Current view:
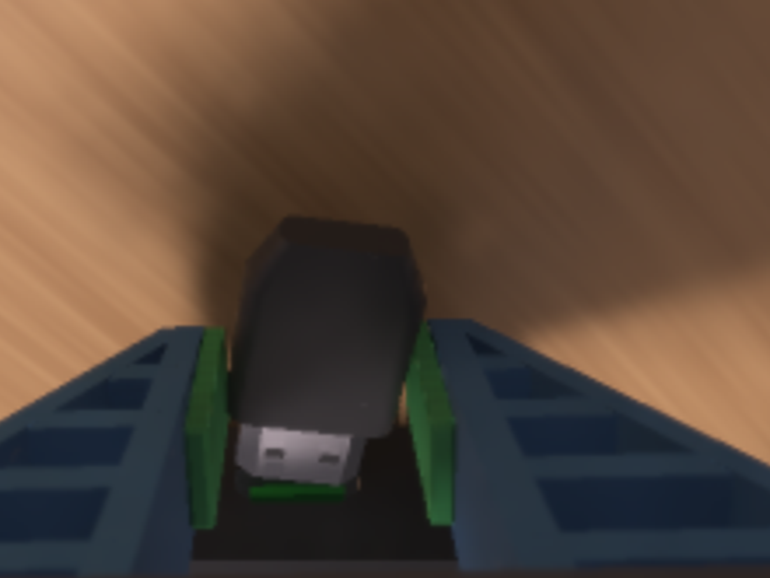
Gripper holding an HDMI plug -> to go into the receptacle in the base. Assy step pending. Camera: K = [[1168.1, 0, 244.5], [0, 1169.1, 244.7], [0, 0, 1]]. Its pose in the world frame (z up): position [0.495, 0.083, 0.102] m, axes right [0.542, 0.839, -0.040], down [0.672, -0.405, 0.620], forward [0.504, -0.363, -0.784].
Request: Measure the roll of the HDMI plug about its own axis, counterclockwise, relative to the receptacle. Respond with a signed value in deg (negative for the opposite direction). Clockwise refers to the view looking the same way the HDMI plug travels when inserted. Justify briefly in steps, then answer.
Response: Across its leading end, its midline runs from (235, 461) to (356, 474)
Matched to the receptacle, that would run from (235, 460) to (356, 474)
So it's rolled about 1° counterclockwise
Final answer: 1
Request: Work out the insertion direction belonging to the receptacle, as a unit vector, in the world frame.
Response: [0.87, -0.49, 0.00]
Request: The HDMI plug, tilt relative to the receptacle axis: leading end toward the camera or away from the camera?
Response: Toward
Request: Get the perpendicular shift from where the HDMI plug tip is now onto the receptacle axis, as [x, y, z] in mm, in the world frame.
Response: [0.0, 0.0, 0.0]
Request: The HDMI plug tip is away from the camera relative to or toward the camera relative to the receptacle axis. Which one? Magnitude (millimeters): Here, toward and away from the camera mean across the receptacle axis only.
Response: 0.0 mm
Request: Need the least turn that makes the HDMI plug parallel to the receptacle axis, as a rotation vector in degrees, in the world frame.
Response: [2, 3, 10]
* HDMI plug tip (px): (296, 467)
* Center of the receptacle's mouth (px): (297, 485)
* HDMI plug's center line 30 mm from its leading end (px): (340, 258)
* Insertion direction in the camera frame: [0.06, 0.78, 0.62]
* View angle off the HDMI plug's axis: 45 degrees
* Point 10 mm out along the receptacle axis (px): (293, 426)
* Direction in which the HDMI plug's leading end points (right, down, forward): [-0.12, 0.81, 0.58]
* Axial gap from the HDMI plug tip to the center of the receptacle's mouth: 3.1 mm
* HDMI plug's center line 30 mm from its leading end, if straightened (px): (285, 265)
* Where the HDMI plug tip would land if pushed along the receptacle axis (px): (297, 485)
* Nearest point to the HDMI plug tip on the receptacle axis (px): (296, 467)
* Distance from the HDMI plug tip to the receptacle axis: 0.0 mm
